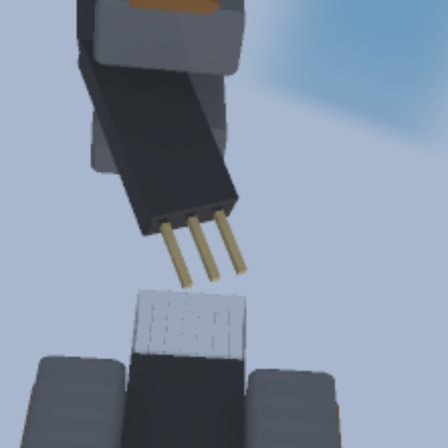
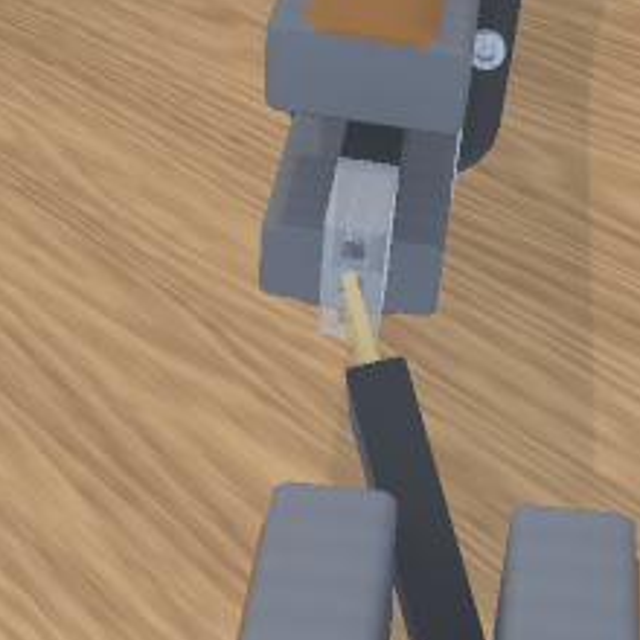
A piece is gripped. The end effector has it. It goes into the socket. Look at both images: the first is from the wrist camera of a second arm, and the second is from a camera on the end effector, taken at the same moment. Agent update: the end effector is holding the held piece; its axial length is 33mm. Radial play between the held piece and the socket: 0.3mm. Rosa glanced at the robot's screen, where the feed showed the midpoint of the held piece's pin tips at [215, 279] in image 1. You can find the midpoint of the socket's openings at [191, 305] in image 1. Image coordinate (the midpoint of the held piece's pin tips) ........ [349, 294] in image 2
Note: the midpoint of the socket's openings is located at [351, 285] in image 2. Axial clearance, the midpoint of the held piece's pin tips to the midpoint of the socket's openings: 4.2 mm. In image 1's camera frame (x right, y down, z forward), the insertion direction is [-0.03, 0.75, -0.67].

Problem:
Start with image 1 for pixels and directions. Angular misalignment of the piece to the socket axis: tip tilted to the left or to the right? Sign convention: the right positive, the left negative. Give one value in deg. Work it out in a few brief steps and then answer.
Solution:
Tip at [215, 279]
20 mm back along its center line: [157, 133]
If it were straight, that would be at [219, 169]
The difference has a component of 62.2 px to the left
At about 7.92 px/mm, that's 62.2 / 7.92 = 7.9 mm
Its back end leans asin(7.9 / 20) = 23° that way, so its tip points to the right
Final answer: 23

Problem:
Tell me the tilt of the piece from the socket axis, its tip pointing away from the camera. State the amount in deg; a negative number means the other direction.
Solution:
25

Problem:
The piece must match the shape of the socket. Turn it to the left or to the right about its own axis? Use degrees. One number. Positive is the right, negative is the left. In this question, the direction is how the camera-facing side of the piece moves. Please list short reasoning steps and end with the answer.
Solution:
Across its tip, its midline runs from [183, 287] to [246, 271]
Matched to the socket, that would run from [183, 289] to [247, 269]
So it's rolled about 8° to the right
Final answer: -8

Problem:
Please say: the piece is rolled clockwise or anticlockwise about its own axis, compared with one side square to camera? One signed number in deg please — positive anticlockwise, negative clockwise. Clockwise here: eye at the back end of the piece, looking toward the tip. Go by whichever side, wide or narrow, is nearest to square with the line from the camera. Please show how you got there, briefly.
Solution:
Across its tip, its midline runs from [183, 287] to [246, 271]
Square to the camera, that would run from [183, 292] to [247, 266]
So it's rolled about 22° anticlockwise
Final answer: 22

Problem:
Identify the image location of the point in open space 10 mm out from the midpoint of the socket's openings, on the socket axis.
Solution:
[195, 244]

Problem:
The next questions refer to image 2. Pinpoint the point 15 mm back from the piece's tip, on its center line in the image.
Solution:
[398, 471]

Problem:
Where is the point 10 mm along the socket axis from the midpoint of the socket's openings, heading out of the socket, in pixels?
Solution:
[335, 367]

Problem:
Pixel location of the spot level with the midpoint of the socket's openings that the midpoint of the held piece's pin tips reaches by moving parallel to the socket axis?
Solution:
[355, 261]

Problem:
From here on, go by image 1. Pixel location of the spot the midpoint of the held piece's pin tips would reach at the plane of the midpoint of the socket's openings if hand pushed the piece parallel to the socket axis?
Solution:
[214, 305]
